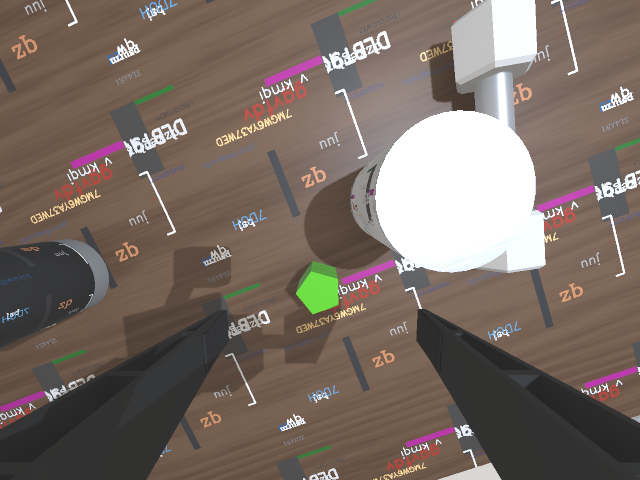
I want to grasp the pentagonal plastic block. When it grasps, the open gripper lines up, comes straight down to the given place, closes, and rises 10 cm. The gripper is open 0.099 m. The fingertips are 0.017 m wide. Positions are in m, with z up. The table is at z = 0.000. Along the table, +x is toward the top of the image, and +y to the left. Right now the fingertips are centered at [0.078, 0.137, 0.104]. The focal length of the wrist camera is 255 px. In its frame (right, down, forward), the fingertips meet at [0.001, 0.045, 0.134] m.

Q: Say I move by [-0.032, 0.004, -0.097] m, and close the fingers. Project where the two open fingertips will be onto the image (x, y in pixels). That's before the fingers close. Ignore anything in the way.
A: [263, 308] and [371, 308]

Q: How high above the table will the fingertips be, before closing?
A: 0.007 m

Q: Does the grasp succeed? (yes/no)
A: no
